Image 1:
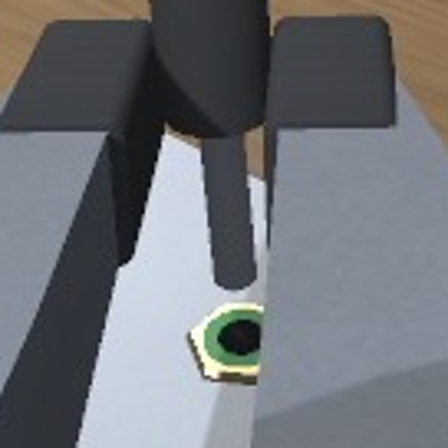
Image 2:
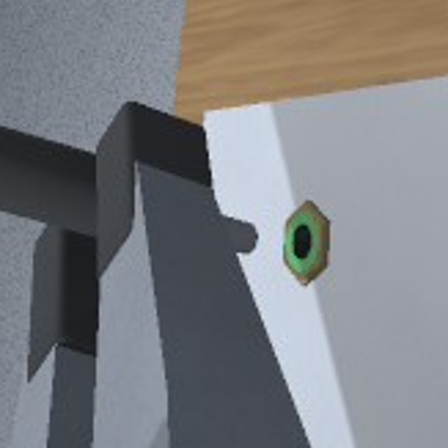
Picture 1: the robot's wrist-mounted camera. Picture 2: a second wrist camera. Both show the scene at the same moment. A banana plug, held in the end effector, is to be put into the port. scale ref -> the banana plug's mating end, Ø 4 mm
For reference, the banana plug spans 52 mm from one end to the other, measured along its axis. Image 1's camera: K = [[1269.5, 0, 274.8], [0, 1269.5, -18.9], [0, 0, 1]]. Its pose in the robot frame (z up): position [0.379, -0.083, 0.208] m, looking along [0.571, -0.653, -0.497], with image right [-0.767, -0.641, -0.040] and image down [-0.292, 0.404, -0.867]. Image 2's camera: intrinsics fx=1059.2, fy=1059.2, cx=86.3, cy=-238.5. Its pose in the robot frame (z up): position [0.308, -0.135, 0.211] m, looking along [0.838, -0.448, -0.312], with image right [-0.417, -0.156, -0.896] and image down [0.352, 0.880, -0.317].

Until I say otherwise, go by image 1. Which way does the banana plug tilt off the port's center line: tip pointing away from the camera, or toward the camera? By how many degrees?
7° toward
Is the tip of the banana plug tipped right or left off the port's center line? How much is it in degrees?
1° right
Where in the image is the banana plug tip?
(236, 281)
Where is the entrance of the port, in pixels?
(242, 337)
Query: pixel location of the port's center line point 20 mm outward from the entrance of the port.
(230, 172)
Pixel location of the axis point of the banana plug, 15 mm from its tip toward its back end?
(222, 139)
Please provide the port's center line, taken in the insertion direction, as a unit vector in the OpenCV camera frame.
[0.04, 0.87, 0.50]
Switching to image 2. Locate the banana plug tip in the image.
(252, 240)
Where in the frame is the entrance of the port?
(302, 241)
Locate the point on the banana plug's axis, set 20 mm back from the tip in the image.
(117, 201)
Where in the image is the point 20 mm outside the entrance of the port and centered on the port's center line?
(176, 215)
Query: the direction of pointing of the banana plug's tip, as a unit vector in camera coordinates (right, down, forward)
[0.92, 0.34, 0.20]
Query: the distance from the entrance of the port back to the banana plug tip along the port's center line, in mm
8.5
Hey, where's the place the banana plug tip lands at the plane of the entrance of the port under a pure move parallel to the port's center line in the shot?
(305, 251)
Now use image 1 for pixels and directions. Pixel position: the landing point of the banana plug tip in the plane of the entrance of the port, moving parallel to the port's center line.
(240, 348)
